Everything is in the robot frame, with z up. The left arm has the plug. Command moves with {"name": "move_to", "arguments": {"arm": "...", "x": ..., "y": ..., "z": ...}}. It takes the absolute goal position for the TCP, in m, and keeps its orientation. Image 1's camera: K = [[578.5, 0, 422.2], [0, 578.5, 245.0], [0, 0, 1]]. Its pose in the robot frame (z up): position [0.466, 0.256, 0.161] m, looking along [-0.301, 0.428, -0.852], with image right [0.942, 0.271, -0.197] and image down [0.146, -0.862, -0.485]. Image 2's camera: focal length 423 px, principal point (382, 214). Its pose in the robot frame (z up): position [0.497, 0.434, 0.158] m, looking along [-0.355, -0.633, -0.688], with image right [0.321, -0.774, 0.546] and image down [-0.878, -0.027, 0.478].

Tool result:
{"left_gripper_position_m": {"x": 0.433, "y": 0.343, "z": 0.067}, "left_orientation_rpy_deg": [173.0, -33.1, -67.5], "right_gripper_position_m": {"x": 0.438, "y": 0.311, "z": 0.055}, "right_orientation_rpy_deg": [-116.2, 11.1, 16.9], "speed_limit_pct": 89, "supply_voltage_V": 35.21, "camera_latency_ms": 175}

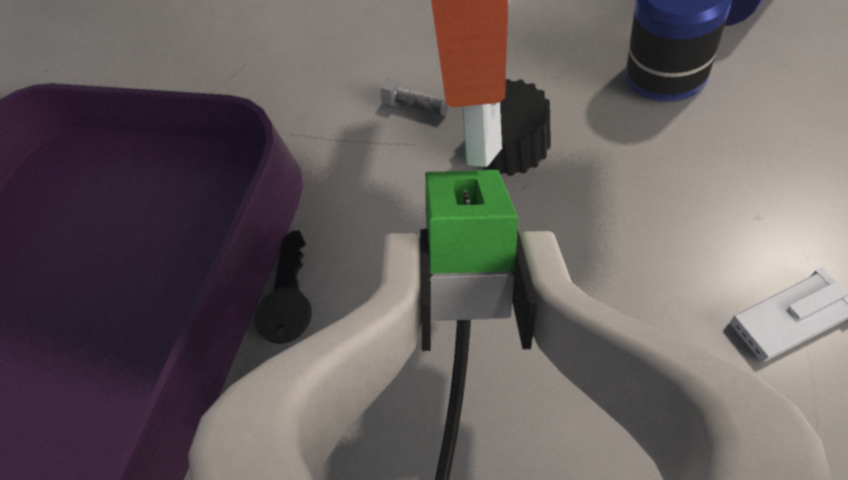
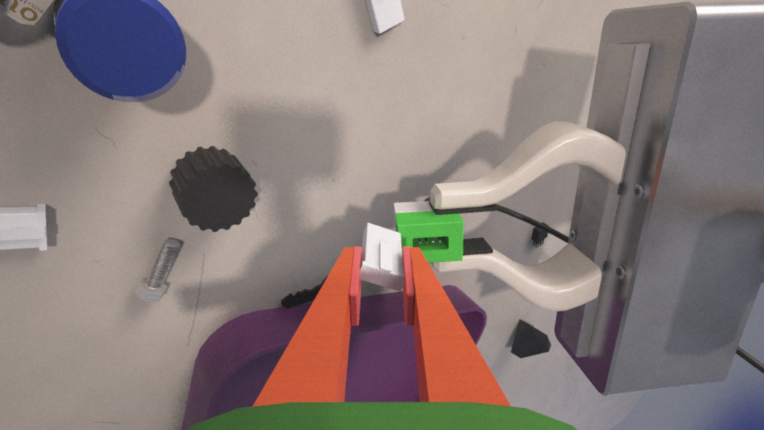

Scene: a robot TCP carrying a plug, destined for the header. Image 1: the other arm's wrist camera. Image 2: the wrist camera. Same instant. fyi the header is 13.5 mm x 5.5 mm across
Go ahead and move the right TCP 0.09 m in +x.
{"name": "move_to", "arguments": {"arm": "right", "x": 0.528, "y": 0.311, "z": 0.055}}
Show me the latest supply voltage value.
35.21 V
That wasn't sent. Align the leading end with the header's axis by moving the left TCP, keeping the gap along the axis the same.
{"name": "move_to", "arguments": {"arm": "left", "x": 0.434, "y": 0.327, "z": 0.077}}
